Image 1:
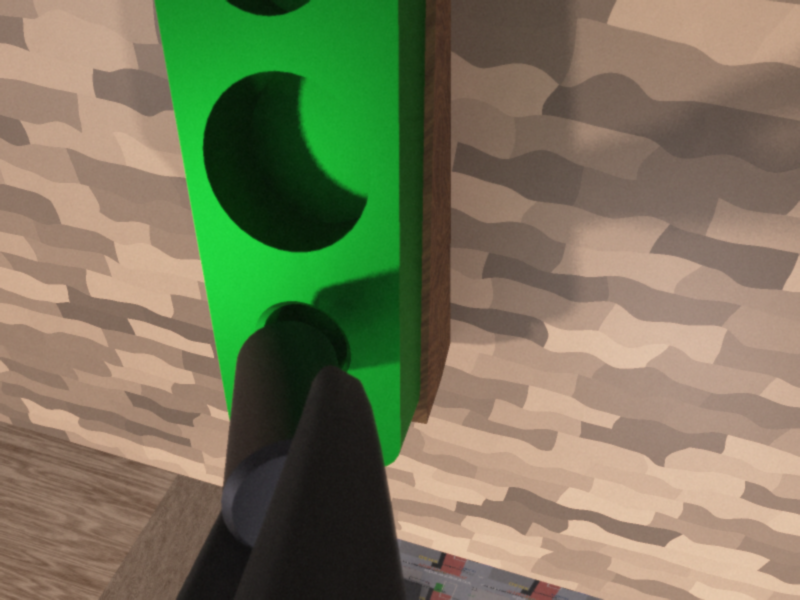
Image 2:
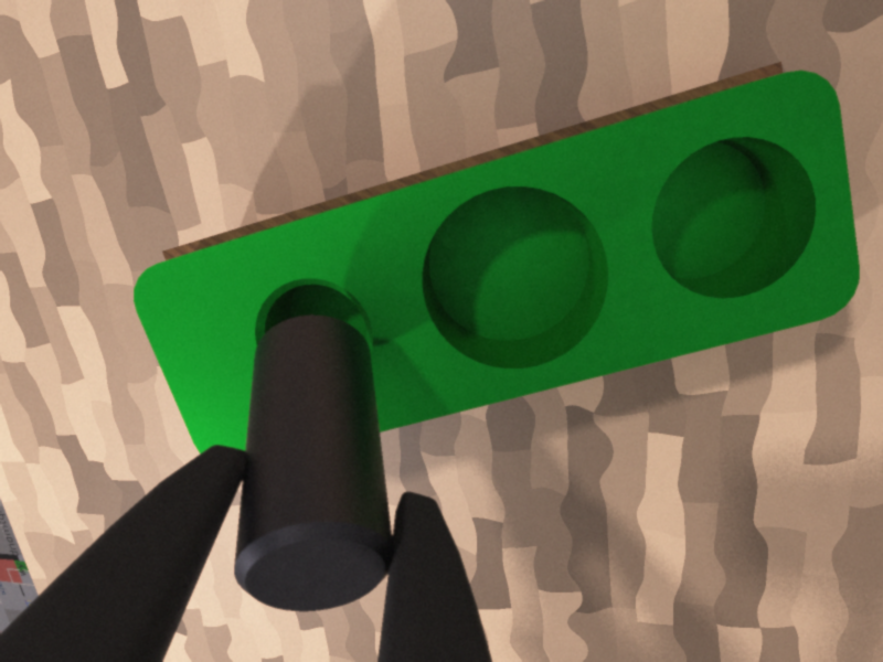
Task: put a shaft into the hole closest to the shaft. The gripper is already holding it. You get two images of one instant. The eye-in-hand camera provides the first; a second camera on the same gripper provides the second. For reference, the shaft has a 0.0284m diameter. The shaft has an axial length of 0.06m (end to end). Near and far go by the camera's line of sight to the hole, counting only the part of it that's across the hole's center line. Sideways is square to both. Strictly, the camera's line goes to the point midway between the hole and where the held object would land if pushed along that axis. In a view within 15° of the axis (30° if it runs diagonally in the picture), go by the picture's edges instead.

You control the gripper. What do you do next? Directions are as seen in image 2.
Swing the shaft's back end 12° to the left and 24° toward the top of the picture, pivoting on its tip. Shift the shaft 3.4 mm to the left and 0.6 mm toward the top of the picture. Then push it straight in.
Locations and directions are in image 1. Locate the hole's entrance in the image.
(301, 347)
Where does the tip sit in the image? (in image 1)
(287, 363)
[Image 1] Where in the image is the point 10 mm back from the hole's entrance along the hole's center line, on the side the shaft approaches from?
(288, 364)
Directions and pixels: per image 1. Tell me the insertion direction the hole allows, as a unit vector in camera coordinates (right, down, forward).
[0.25, -0.44, 0.87]
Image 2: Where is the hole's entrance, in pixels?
(313, 337)
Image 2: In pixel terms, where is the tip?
(313, 354)
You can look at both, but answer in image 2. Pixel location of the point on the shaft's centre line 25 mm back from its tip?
(314, 429)
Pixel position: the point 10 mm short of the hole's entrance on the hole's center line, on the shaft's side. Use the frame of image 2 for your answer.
(304, 347)
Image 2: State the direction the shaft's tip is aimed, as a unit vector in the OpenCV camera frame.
[-0.17, -0.64, 0.75]
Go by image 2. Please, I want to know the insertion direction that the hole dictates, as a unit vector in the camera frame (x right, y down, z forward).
[0.05, -0.27, 0.96]
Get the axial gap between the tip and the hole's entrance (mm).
13.7
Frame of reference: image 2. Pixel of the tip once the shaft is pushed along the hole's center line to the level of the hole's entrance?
(326, 339)
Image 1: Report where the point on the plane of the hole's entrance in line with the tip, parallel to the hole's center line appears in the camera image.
(305, 339)
